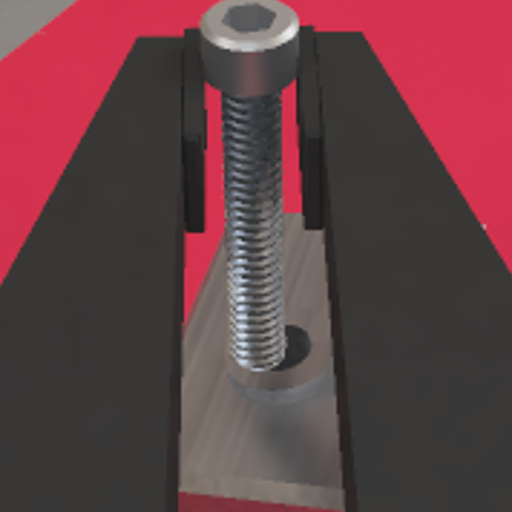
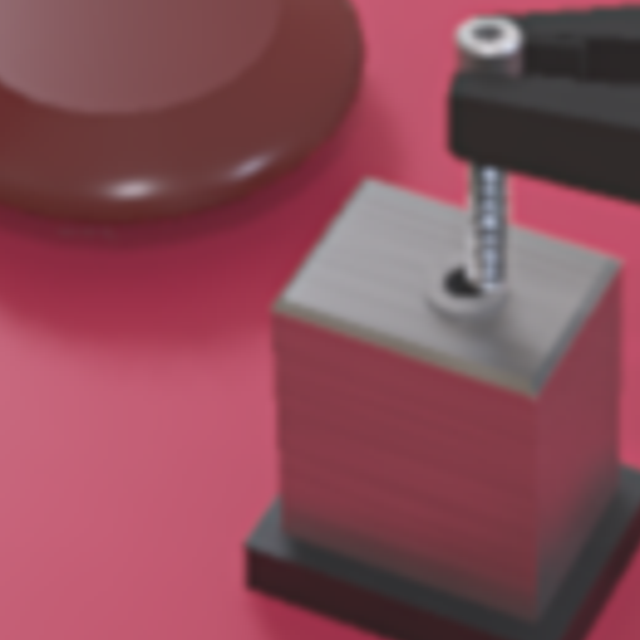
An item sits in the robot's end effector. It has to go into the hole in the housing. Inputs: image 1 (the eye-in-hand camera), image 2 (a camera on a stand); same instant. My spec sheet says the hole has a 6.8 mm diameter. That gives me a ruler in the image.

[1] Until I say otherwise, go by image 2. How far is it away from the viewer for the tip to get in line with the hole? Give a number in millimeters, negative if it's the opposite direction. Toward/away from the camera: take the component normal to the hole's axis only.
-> 3

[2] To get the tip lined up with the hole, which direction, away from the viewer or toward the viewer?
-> Away

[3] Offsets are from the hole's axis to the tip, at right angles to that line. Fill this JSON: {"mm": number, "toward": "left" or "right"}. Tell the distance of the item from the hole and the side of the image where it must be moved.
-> {"mm": 3, "toward": "left"}

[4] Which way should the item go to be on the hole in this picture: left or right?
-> left

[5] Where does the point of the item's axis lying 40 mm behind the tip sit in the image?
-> (488, 41)

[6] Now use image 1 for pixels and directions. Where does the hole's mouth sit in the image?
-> (280, 347)

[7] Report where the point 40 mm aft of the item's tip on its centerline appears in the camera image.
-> (249, 30)

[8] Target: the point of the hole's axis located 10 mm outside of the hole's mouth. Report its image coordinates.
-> (264, 277)

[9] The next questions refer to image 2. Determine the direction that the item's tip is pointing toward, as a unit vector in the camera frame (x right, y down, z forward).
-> [0.02, 0.91, 0.42]

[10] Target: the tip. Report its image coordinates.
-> (488, 278)

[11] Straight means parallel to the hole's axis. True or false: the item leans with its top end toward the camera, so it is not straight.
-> False

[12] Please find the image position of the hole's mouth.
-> (465, 282)

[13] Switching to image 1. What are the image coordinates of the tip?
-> (257, 352)

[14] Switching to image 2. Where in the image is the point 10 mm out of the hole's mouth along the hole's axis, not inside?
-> (464, 232)

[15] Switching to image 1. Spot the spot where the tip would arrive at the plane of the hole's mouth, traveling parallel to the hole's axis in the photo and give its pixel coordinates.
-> (262, 374)

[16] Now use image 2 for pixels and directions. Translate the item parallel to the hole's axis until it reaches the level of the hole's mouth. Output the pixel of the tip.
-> (488, 294)
